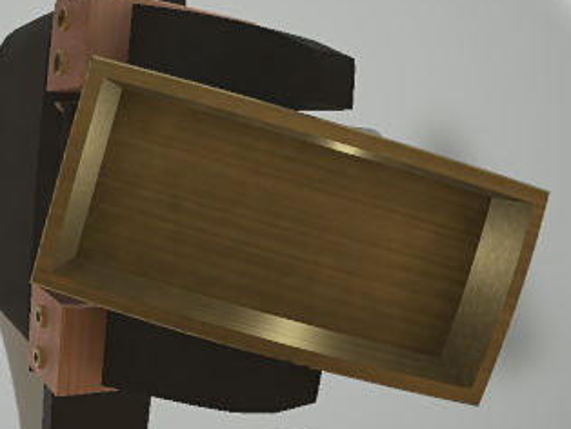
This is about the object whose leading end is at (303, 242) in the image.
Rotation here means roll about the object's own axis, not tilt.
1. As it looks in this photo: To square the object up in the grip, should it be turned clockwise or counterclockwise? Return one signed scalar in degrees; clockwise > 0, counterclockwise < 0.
-11

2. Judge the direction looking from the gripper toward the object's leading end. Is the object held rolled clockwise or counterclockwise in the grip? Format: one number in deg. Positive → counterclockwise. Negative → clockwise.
11

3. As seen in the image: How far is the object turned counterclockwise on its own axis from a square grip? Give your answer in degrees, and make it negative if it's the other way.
-11
